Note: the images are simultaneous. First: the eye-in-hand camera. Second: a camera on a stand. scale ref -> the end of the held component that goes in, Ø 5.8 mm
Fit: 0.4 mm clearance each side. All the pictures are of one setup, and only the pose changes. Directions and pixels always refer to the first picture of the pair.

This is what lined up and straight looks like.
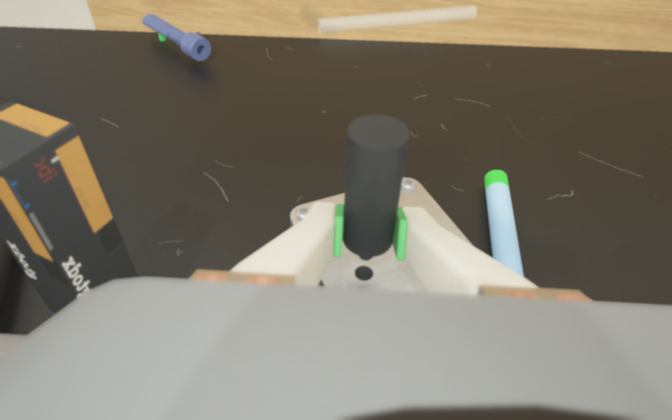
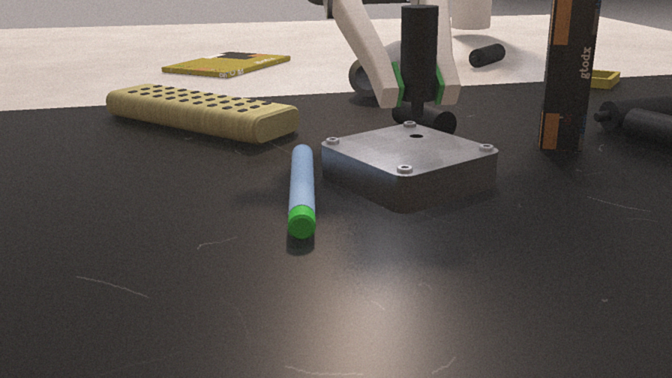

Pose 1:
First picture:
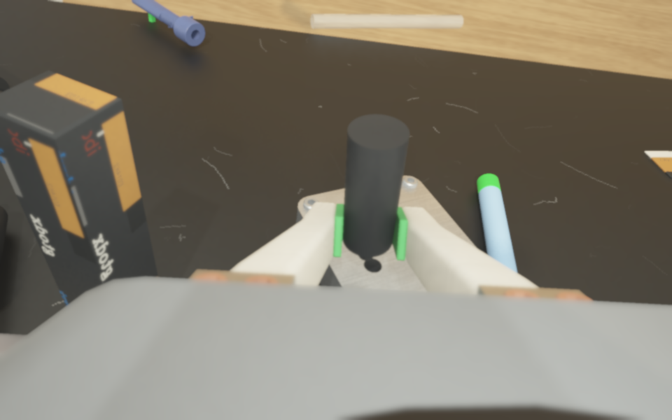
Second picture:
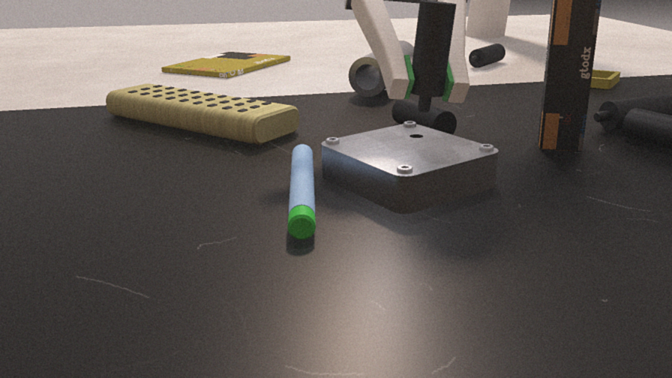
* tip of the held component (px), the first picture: (365, 255)
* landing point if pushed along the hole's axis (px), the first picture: (360, 275)

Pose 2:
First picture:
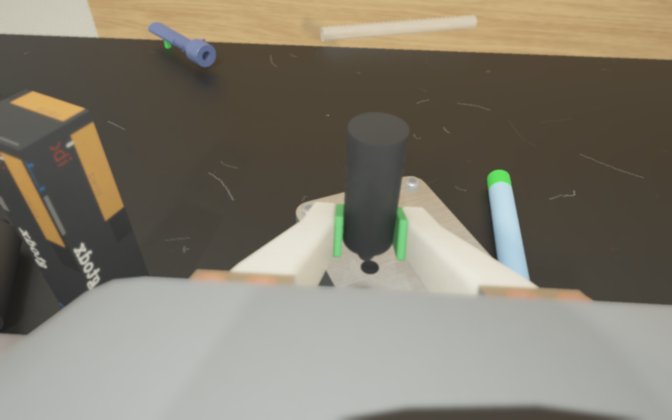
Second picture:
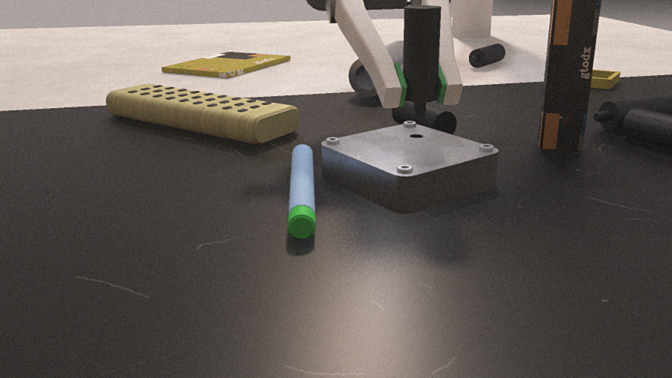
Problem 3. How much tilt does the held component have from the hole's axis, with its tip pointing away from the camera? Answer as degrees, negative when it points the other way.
0
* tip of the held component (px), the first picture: (365, 255)
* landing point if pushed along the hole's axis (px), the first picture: (364, 273)

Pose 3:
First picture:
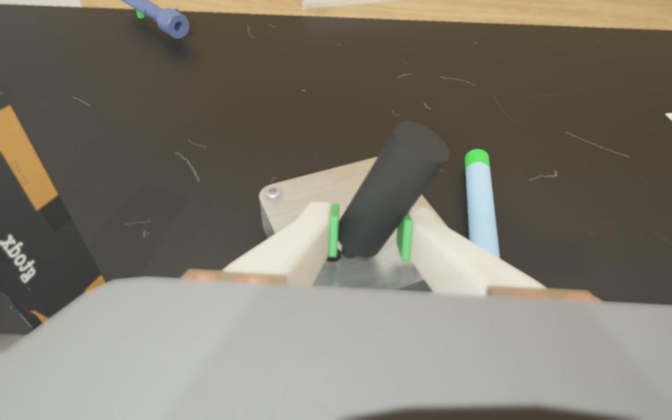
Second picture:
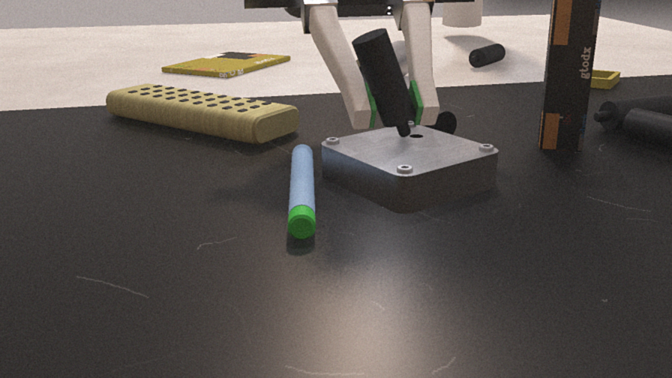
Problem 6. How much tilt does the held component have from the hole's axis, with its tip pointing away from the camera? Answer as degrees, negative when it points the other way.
-2
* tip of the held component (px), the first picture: (347, 253)
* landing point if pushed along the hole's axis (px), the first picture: (347, 255)
